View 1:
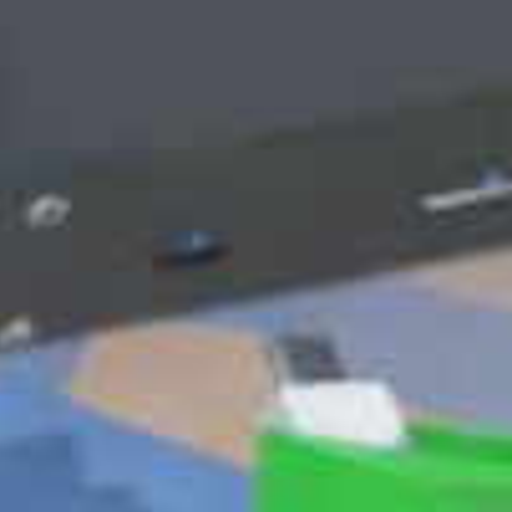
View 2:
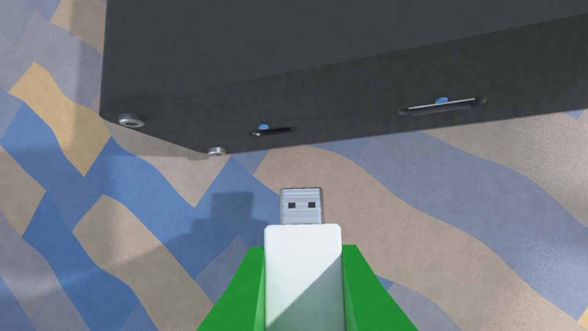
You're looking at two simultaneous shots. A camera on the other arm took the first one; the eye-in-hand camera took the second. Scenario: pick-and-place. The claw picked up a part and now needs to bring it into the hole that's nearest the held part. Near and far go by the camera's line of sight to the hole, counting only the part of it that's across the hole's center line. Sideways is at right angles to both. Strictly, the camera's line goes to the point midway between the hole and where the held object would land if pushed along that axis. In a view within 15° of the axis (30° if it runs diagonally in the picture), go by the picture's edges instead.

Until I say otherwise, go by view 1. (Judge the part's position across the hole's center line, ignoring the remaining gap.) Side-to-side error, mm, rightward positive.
7.8 mm
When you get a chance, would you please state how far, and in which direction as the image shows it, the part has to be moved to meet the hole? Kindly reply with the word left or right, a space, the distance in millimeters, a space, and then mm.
left 7.8 mm
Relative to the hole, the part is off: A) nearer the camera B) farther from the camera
A
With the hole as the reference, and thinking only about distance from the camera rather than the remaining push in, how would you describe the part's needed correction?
Further from the camera
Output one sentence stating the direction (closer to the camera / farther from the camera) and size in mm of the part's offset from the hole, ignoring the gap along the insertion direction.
The part is 0.9 mm closer to the camera.
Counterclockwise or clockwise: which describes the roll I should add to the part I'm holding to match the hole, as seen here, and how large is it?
Counterclockwise, 19°.
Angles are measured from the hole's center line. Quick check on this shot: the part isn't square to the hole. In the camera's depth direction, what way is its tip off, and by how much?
Away from the camera, 5°
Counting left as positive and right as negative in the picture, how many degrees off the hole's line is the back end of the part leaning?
-3°
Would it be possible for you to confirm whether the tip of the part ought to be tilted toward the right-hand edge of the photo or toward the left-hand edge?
It ought to be tilted toward the right-hand edge.
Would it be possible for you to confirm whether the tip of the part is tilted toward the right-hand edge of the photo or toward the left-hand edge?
It is tilted toward the left-hand edge.
